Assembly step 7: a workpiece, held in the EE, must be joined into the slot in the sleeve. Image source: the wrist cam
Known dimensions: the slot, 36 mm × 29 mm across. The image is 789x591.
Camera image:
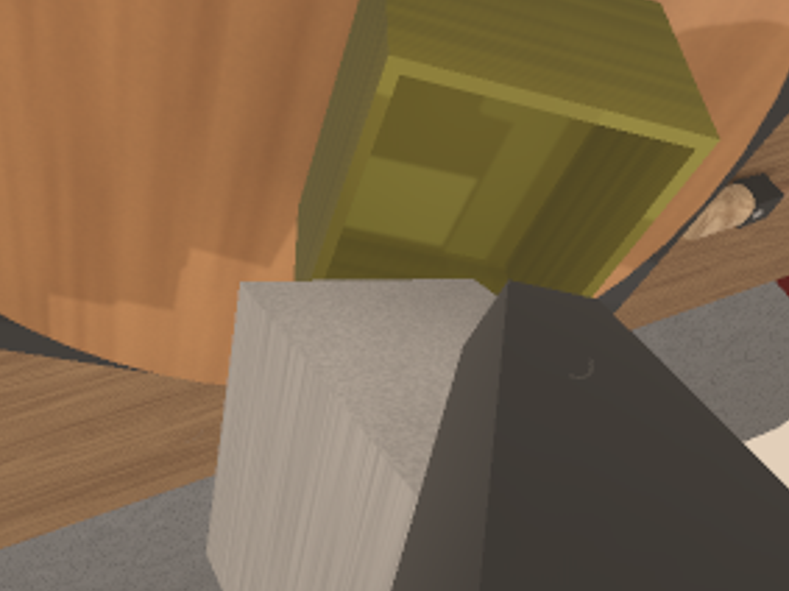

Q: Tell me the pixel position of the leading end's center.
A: [335, 418]
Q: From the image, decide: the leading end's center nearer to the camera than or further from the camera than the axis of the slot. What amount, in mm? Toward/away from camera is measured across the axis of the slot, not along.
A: 12.5 mm further
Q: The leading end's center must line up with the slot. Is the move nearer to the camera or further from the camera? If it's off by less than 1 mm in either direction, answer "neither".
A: Nearer
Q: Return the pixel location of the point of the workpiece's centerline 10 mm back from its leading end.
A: [376, 470]
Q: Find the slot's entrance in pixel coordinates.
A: [473, 253]
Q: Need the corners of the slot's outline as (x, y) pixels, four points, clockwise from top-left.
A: [399, 74], [696, 148], [521, 369], [304, 331]
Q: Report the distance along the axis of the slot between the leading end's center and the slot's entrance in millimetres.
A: 12.4 mm
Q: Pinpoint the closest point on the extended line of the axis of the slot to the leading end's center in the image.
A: [484, 343]
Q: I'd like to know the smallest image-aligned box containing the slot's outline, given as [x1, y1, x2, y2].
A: [304, 74, 696, 369]
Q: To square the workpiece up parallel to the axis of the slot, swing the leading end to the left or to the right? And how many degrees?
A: 28° right
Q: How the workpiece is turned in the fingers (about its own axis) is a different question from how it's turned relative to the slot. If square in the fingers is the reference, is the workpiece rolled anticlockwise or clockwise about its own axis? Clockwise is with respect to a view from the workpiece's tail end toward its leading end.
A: Clockwise
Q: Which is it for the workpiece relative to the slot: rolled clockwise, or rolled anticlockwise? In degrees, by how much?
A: 1° clockwise
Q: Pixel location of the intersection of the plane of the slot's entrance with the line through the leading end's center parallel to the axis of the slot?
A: [336, 334]
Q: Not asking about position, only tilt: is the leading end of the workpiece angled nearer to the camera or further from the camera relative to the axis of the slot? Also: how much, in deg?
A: 18° further
